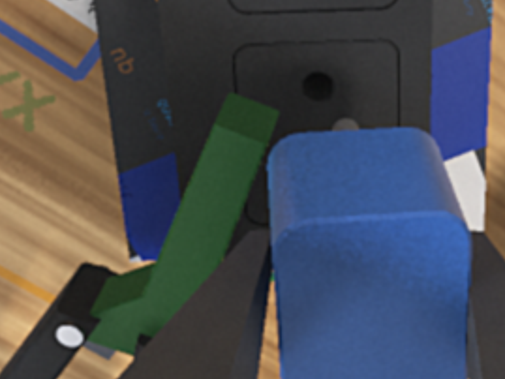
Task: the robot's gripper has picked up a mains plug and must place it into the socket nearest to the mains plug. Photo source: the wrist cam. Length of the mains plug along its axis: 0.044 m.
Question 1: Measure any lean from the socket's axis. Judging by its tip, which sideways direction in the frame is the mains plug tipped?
Left
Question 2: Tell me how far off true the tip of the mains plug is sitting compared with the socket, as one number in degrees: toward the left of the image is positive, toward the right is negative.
2°
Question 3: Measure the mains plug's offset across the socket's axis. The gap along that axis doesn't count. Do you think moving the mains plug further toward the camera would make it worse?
No
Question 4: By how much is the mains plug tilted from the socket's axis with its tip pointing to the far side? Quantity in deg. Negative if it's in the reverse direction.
1
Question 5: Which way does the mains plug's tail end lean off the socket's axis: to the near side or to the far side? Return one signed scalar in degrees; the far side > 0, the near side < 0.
-1
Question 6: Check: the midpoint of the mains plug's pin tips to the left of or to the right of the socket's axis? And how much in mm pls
right, 3.9 mm
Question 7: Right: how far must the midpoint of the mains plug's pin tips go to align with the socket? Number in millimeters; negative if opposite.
-3.9
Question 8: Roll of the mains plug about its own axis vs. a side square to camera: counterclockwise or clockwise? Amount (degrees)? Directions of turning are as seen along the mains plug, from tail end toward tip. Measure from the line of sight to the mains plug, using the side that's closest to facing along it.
clockwise, 8°
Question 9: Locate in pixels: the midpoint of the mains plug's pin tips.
[346, 180]
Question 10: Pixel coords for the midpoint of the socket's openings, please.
[319, 135]
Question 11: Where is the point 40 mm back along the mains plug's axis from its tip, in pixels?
[371, 309]
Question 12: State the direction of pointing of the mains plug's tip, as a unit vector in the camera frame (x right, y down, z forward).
[-0.13, -0.46, 0.88]
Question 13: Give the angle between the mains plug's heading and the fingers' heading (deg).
7°
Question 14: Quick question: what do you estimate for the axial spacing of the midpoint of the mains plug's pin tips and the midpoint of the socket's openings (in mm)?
15.1 mm
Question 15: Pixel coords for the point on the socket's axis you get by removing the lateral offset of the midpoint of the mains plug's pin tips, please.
[322, 174]
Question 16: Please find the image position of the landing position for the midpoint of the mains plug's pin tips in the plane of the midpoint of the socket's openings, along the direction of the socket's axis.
[341, 141]
